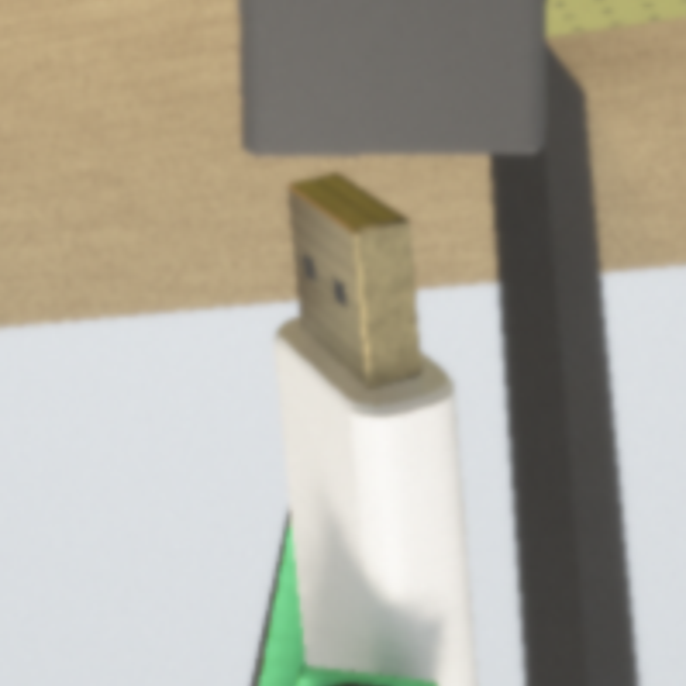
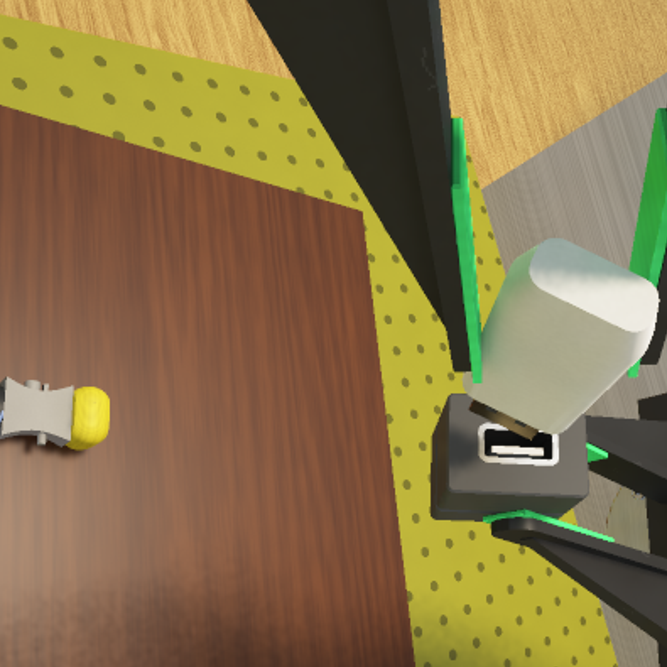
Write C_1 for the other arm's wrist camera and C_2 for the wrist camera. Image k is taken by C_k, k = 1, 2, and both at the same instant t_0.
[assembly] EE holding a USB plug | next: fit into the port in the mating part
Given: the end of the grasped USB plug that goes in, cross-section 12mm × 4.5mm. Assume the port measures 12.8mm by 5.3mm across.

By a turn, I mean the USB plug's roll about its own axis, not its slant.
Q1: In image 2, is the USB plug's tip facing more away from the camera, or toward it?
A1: away
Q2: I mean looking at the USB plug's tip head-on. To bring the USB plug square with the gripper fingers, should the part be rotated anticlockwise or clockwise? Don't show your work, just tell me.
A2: clockwise
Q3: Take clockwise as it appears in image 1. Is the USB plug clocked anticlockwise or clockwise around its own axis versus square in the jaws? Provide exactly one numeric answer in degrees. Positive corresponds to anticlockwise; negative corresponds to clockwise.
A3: 25
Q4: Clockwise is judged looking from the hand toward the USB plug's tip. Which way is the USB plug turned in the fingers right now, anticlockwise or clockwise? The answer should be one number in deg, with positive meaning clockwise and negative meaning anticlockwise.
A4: 25
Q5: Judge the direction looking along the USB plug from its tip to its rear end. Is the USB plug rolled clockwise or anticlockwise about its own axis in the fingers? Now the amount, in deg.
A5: anticlockwise, 25 deg
